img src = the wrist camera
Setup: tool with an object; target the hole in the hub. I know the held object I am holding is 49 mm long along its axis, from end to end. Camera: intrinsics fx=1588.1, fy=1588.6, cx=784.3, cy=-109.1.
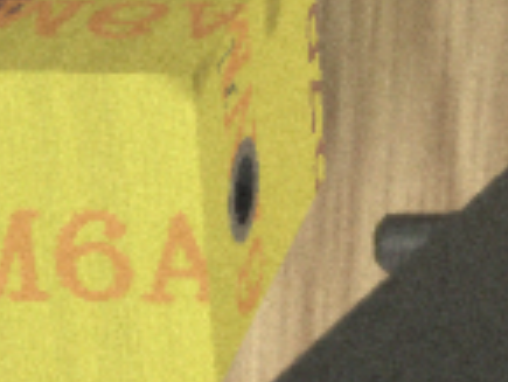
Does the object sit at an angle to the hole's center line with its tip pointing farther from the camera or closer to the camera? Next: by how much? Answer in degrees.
farther, 4 degrees
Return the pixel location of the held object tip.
[378, 243]
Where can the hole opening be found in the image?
[243, 190]
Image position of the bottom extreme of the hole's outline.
[240, 225]
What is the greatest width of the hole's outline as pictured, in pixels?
71 px
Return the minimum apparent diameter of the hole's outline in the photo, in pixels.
19 px
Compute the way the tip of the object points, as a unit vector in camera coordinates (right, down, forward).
[-1.00, 0.03, 0.01]
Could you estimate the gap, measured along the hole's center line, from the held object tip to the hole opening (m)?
0.0080 m
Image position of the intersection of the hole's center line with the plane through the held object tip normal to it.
[380, 191]
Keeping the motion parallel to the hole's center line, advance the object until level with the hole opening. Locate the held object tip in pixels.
[241, 241]
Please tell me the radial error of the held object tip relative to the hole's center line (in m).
0.0030 m
